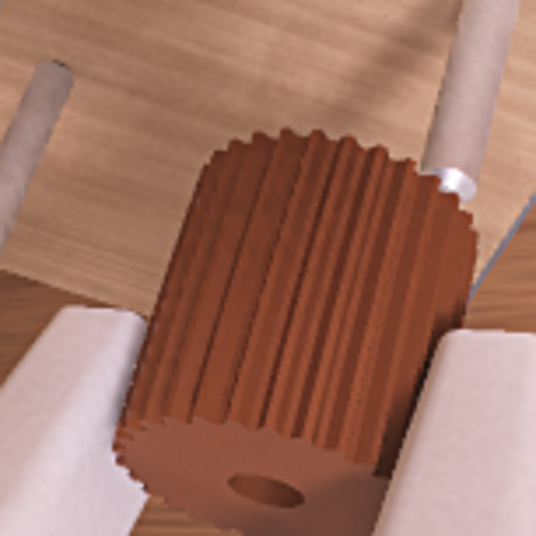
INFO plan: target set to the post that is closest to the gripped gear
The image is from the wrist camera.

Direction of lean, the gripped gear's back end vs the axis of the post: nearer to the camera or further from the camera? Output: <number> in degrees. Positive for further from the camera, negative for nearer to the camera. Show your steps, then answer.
If it were straight, the gripped gear would be seen about 58° from end-on
It's seen about 58° from end-on
Its back end leans 58 - 58 = 0°
Final answer: 0
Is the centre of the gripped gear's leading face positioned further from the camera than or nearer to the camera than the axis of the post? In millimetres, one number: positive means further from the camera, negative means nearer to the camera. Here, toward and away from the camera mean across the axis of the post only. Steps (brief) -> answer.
Leading end at (337, 220), post at (443, 196)
Gap along the axis ≈ 8.9 mm
Pushed straight on, it lands at (362, 131)
Its miss has a component of 42.0 px nearer to the camera
Scale that way ≈ 6.82 px/mm
Offset = 42.0 / 6.82 = 6.2 mm
Final answer: -6.2
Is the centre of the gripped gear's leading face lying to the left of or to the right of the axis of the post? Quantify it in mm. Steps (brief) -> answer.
Leading end at (337, 220), post at (443, 196)
Gap along the axis ≈ 8.9 mm
Pushed straight on, it lands at (362, 131)
Its miss has a component of 94.9 px to the left
Scale that way ≈ 11.73 px/mm
Offset = 94.9 / 11.73 = 8.1 mm
Final answer: left, 8.1 mm
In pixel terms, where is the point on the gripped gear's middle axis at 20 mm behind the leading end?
(276, 450)
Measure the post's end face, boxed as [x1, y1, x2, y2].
[425, 185, 461, 207]
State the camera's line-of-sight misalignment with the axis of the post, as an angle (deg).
56°
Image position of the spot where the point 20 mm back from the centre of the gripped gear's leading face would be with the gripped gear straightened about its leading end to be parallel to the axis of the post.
(277, 450)
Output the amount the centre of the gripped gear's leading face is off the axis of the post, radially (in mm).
10.2 mm
